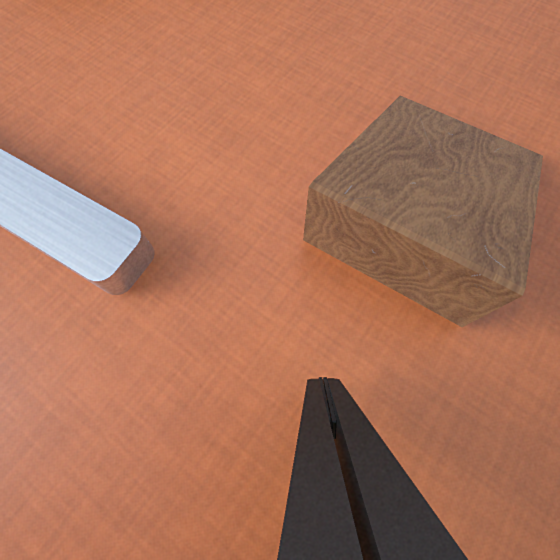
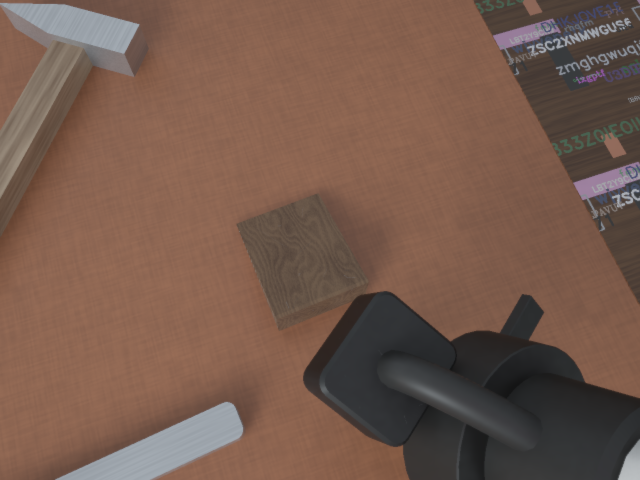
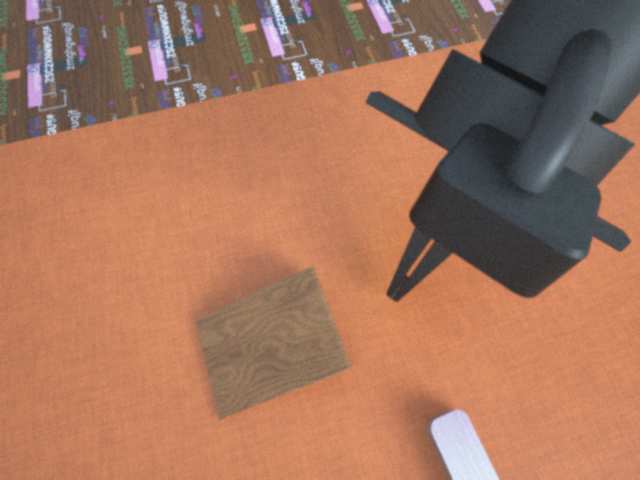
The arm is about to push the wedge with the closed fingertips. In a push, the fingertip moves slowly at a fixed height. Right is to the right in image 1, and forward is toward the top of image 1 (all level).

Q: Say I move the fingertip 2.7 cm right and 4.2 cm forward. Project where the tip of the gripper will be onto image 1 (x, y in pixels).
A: (405, 239)

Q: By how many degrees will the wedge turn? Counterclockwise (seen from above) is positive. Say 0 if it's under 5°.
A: 0
